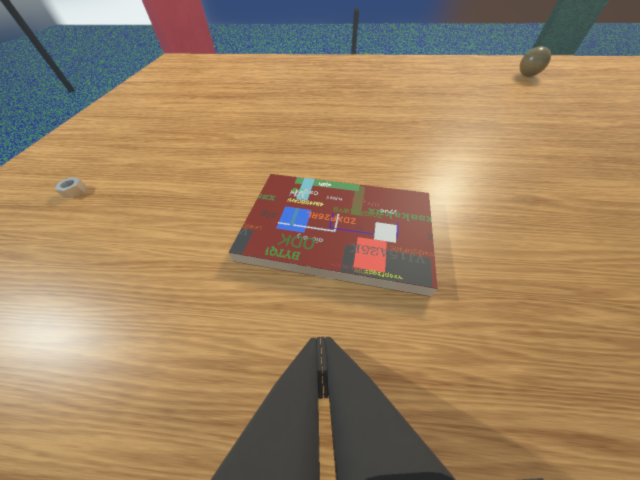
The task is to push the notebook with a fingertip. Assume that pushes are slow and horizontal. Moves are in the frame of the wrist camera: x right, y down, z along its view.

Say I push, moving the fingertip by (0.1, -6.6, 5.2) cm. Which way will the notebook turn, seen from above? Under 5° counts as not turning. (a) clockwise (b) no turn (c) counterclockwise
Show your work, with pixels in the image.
The push goes from (321, 347) to (322, 238).
In the image, it goes mostly up.
The center of mass is at (337, 225).
The push's line passes left of the center of mass.
Pushing up, left of the center of mass, turns it clockwise.
Answer: a
